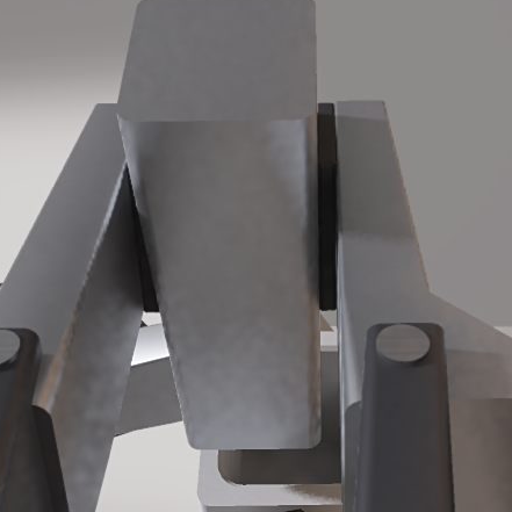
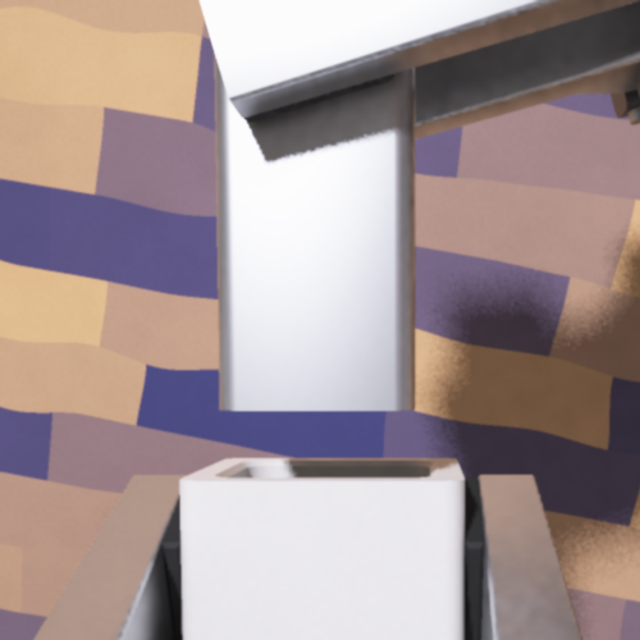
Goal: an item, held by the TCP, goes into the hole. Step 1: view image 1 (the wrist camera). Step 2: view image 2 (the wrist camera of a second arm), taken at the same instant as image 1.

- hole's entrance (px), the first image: [296, 412]
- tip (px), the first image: [256, 387]
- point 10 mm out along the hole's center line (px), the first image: [294, 380]
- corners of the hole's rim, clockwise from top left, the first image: [229, 350], [365, 348], [371, 481], [220, 483]
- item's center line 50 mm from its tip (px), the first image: [234, 176]
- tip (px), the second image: [324, 407]
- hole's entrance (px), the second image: [332, 468]
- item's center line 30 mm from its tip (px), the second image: [322, 132]
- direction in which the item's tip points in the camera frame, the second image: [0.00, 1.00, 0.08]
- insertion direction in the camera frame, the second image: [0.00, 1.00, 0.08]
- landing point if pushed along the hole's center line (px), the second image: [324, 473]
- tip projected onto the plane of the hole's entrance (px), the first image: [258, 410]
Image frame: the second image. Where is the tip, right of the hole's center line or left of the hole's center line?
left
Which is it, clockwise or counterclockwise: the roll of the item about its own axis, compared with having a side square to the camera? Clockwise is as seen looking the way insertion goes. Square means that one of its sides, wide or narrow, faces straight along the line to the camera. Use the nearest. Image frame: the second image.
clockwise
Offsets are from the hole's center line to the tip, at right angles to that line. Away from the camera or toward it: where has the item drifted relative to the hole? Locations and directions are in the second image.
Toward it
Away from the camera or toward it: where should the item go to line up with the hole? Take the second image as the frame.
Away from it
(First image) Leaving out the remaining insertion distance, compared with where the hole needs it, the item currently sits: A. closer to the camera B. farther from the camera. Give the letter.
B
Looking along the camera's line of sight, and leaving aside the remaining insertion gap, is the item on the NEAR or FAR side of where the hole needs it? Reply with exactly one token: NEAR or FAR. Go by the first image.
FAR
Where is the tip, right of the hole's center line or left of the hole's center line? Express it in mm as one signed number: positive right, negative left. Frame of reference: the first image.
-6.0
